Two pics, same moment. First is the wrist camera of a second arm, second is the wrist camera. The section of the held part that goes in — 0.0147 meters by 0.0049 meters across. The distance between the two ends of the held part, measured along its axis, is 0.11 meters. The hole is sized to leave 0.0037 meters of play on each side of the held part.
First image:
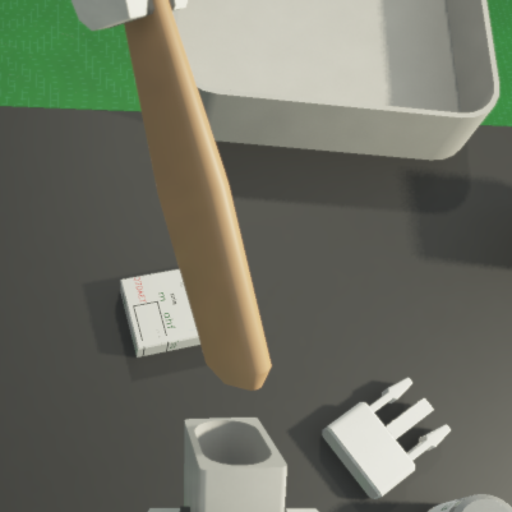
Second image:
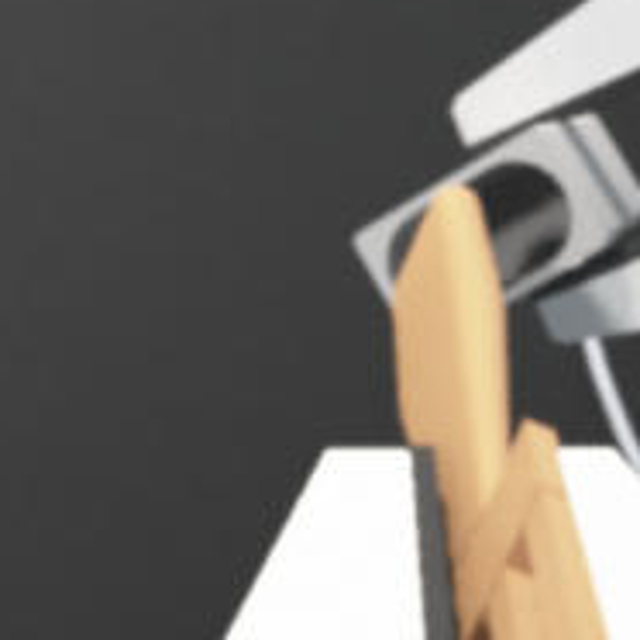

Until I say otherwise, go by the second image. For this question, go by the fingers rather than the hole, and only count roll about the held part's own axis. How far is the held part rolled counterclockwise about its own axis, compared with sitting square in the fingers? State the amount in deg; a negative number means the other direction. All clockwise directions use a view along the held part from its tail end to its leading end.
-23
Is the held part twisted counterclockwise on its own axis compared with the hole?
Yes
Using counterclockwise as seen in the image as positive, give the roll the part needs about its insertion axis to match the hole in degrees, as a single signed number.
-34
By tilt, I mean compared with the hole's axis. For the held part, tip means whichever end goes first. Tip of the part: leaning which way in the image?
Left
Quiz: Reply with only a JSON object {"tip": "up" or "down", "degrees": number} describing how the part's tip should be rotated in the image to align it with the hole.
{"tip": "down", "degrees": 10}
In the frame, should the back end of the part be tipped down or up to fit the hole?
up
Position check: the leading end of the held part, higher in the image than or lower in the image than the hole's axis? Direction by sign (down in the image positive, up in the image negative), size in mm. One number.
-0.8
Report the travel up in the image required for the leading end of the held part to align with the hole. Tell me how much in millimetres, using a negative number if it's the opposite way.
-0.8
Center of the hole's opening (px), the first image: [231, 440]
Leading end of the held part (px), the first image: [242, 383]
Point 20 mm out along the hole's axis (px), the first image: [235, 334]
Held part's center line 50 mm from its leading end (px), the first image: [166, 93]
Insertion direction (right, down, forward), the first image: [-0.02, 0.95, 0.30]
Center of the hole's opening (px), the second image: [478, 240]
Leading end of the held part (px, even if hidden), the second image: [434, 241]
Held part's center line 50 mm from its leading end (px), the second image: [462, 424]
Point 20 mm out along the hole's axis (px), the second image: [436, 260]
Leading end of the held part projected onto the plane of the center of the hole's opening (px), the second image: [456, 232]
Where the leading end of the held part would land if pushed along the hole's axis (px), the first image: [240, 437]
